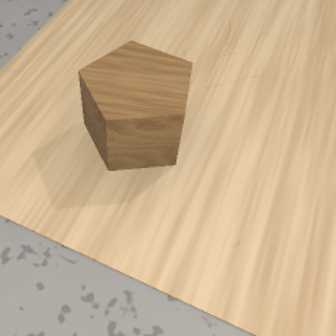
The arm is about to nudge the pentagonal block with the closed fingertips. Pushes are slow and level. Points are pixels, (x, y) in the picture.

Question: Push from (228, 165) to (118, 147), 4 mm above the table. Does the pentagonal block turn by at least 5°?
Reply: Yes
